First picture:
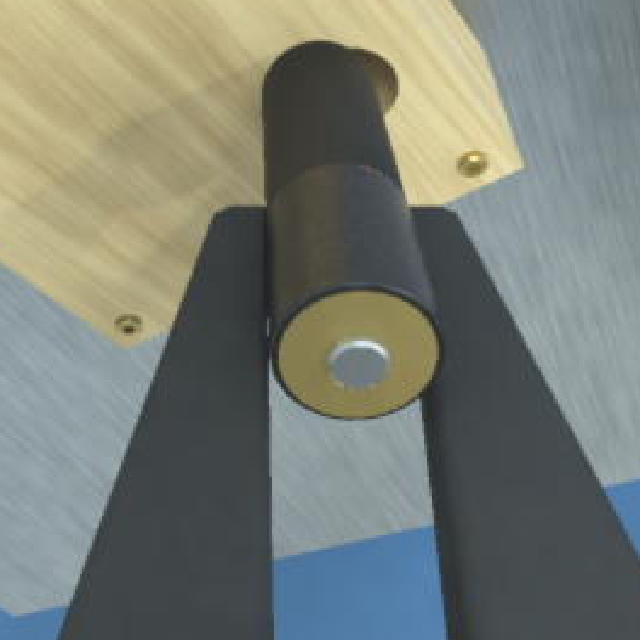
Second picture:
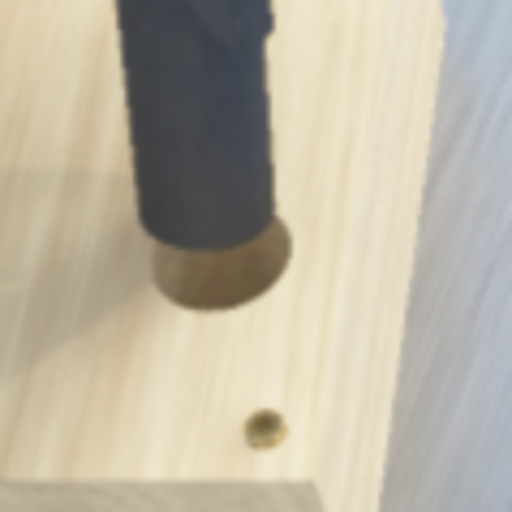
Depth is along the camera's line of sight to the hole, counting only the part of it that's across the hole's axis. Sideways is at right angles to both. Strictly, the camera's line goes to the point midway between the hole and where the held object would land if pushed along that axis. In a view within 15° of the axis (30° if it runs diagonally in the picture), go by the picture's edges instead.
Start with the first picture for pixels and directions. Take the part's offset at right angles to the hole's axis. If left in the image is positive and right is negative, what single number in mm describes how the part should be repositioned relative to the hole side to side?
-3.0 mm
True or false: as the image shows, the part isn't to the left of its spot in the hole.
False
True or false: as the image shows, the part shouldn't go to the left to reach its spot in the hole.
True
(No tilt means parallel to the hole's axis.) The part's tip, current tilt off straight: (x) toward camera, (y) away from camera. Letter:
y
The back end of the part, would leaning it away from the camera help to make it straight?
Yes
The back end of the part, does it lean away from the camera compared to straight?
No
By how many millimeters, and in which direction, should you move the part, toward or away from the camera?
2.8 mm away from the camera
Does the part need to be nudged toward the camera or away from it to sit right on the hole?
Away from it
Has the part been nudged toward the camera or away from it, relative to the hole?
Toward it
